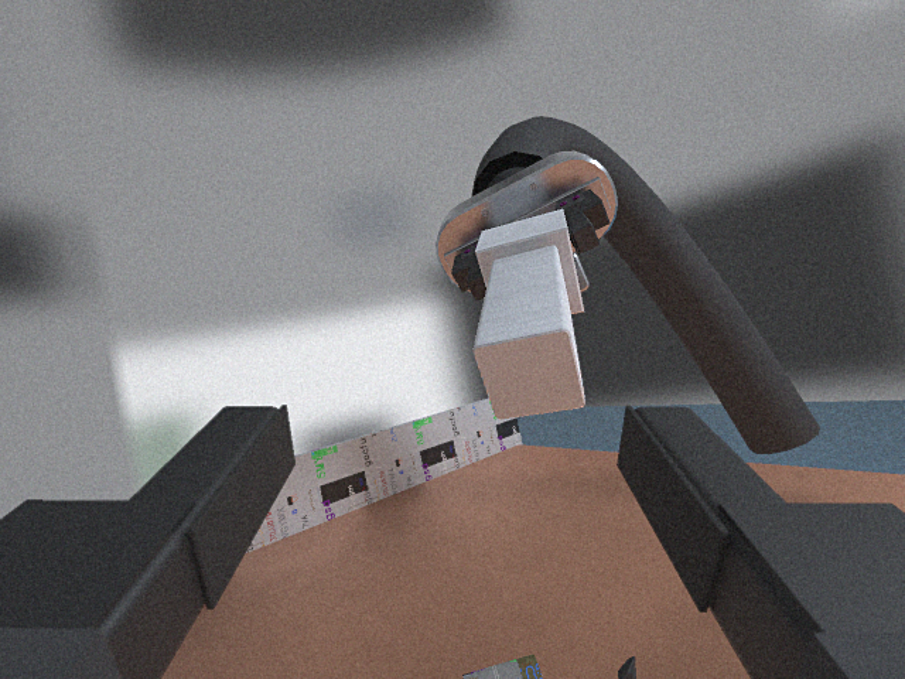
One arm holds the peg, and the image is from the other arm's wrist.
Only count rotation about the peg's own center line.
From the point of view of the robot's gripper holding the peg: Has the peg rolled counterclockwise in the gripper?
Yes
